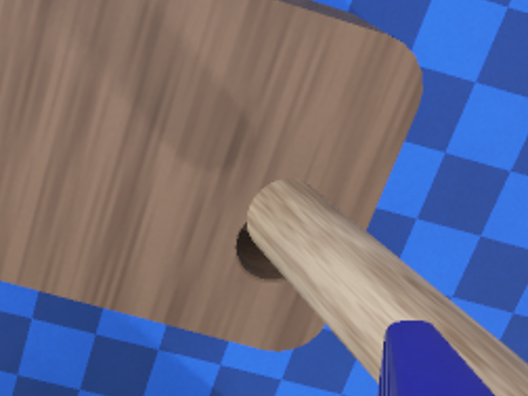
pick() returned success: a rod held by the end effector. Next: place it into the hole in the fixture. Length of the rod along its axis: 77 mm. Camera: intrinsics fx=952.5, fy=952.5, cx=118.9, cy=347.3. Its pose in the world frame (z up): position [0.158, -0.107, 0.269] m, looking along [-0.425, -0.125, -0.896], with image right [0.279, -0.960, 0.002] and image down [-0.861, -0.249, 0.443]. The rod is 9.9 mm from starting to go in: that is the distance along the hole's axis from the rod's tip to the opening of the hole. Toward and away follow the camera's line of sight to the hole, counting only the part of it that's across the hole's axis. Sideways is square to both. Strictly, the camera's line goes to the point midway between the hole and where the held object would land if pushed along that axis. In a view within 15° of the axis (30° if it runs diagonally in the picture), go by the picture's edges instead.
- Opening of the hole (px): (273, 246)
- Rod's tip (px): (284, 216)
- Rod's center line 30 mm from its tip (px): (371, 301)
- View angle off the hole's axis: 22°
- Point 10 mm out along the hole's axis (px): (284, 270)
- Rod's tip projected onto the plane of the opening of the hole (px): (274, 195)
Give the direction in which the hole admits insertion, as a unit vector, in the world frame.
[0.00, 0.00, -1.00]
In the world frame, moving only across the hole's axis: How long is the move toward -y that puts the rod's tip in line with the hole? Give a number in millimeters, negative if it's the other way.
2.7
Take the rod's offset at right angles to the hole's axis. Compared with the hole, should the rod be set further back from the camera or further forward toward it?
Further back
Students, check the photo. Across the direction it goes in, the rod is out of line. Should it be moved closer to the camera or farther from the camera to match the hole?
Farther
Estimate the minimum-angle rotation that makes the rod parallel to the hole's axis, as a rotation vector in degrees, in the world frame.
[-9, -3, 0]
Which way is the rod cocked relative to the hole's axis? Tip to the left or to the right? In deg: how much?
Left, 9°
